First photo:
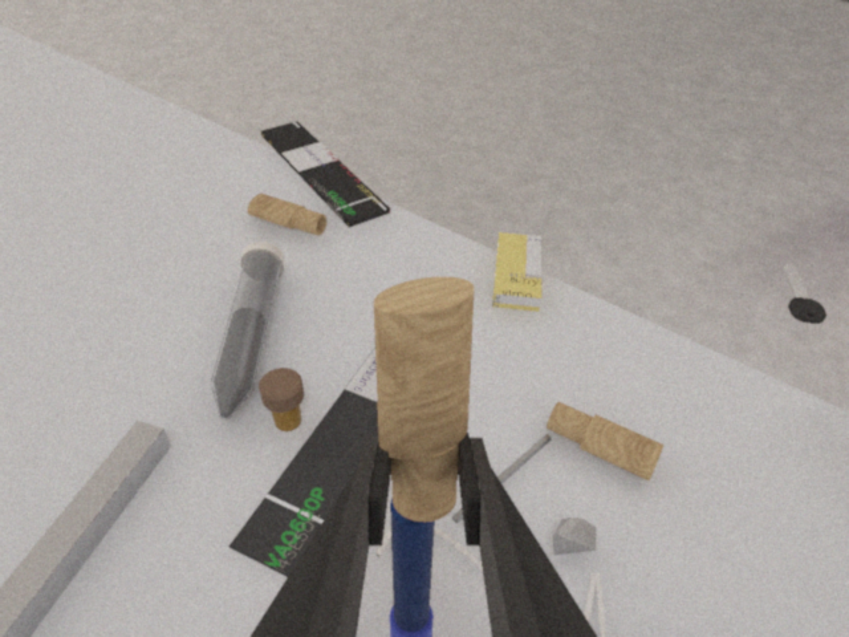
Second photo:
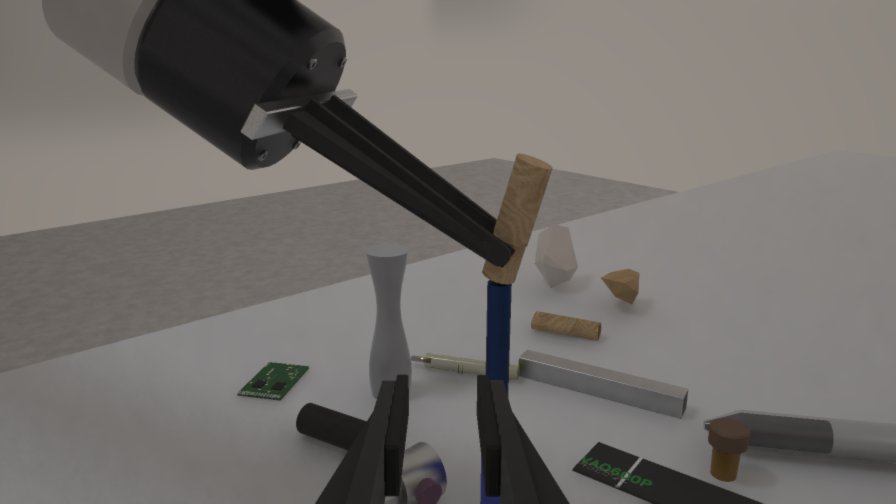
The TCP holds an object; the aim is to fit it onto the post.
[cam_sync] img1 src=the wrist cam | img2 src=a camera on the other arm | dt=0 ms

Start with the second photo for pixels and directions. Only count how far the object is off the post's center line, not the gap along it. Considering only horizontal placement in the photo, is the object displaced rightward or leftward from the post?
It's displaced leftward.

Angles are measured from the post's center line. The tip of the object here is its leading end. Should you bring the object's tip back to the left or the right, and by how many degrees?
The right, 15°

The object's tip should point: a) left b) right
b

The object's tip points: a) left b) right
a

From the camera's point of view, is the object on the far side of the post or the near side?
The near side

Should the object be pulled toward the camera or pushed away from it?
pushed
